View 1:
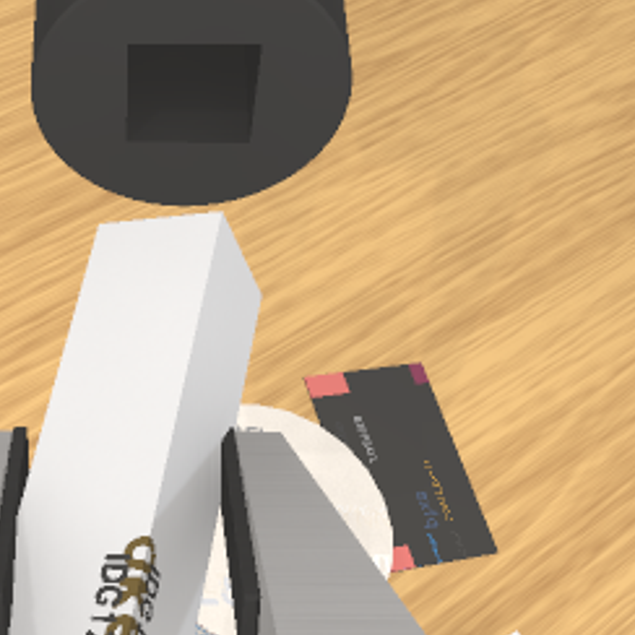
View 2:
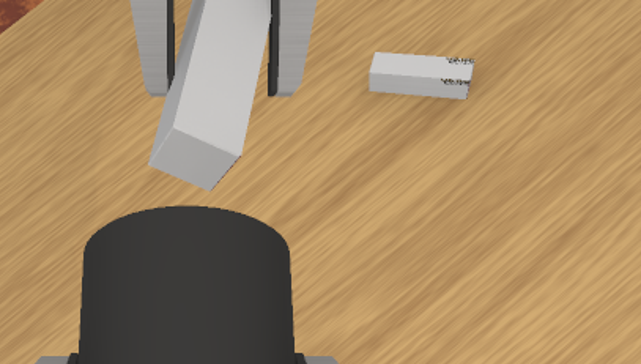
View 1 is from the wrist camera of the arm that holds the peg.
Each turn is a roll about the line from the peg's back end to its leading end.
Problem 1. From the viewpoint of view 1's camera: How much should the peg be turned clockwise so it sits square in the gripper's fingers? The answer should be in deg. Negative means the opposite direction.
23

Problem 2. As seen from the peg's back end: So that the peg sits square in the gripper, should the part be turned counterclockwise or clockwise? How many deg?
clockwise, 23 degrees

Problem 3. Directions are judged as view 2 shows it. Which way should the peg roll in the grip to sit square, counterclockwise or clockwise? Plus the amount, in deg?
counterclockwise, 23 degrees
